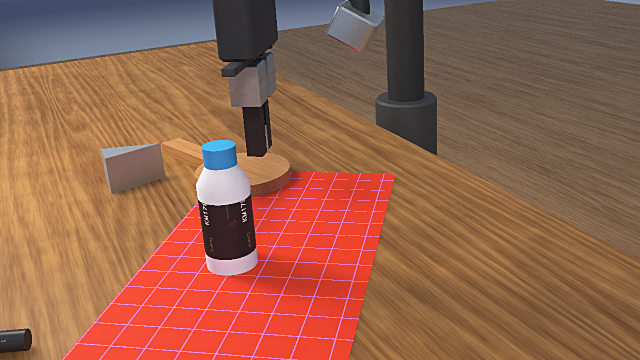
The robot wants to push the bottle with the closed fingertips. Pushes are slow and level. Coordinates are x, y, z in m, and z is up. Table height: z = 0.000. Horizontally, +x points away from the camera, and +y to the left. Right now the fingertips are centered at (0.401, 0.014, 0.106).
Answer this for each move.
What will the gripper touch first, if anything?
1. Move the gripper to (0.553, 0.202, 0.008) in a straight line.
The bottle
